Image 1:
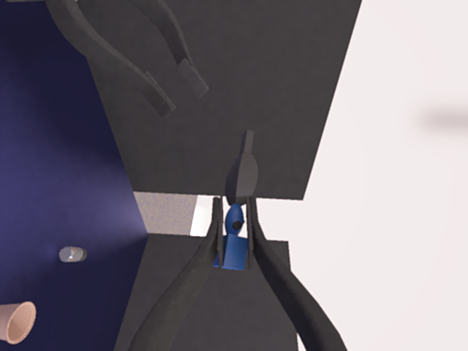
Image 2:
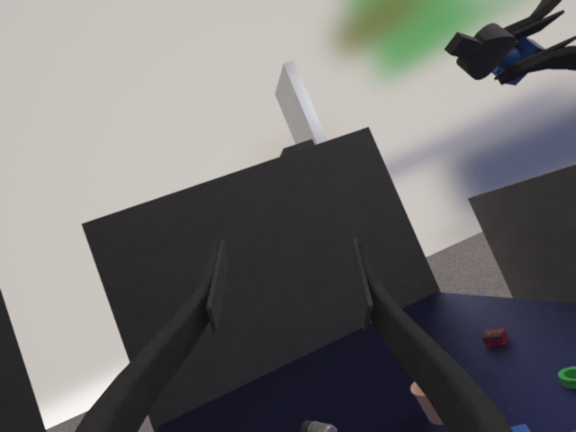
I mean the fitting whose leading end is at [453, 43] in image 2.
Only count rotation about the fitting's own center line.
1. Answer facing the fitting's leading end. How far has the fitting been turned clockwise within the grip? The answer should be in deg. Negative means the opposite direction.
-21
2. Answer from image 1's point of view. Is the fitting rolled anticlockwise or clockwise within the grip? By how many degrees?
Clockwise, 21 deg
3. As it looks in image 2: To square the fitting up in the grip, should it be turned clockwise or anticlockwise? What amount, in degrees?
Clockwise, 21 deg
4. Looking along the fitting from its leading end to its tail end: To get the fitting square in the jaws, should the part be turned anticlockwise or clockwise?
Clockwise
